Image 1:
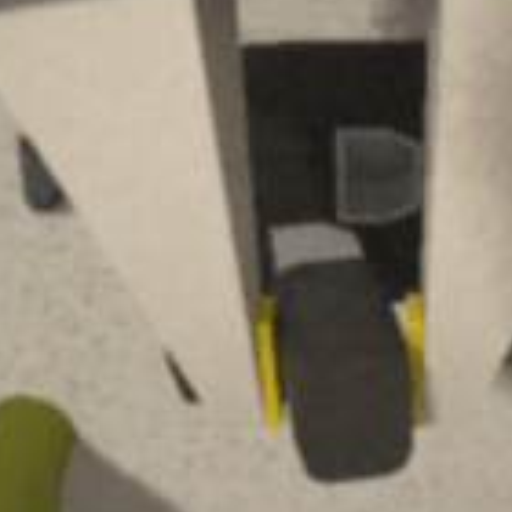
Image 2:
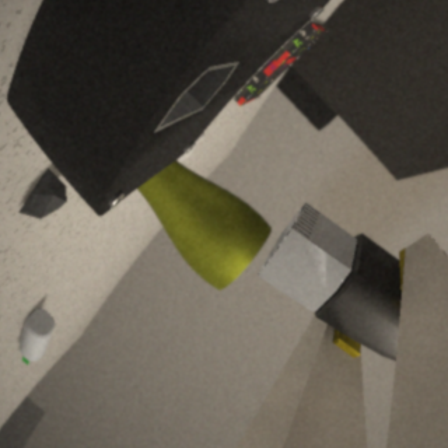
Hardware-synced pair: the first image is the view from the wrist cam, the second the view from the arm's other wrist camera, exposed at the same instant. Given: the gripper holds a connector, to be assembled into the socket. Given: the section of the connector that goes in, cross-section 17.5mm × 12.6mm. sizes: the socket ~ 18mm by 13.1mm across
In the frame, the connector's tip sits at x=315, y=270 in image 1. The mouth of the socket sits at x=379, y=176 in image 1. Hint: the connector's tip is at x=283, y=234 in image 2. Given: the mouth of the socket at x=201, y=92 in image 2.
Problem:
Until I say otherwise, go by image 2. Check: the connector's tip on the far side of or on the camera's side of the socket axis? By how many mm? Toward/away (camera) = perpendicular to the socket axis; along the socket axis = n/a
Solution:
far side, 4.9 mm
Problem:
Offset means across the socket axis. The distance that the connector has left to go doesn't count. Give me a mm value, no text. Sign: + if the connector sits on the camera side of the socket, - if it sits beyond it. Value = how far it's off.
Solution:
-4.9
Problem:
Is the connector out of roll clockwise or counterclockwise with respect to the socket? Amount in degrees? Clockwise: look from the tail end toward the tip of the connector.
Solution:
counterclockwise, 0.7 degrees
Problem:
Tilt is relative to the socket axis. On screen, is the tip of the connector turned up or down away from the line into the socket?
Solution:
down
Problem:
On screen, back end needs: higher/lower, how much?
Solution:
Lower, 7.8°
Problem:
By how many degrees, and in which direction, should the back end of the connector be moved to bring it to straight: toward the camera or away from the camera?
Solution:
7.9°, away from the camera
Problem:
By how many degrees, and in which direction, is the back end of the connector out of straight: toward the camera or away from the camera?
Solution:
7.9°, toward the camera
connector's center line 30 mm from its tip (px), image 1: x=345, y=380
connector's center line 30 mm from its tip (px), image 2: x=389, y=306
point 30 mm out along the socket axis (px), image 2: x=305, y=197
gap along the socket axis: 32.9 mm
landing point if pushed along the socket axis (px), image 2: x=175, y=127
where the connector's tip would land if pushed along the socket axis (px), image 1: x=325, y=177
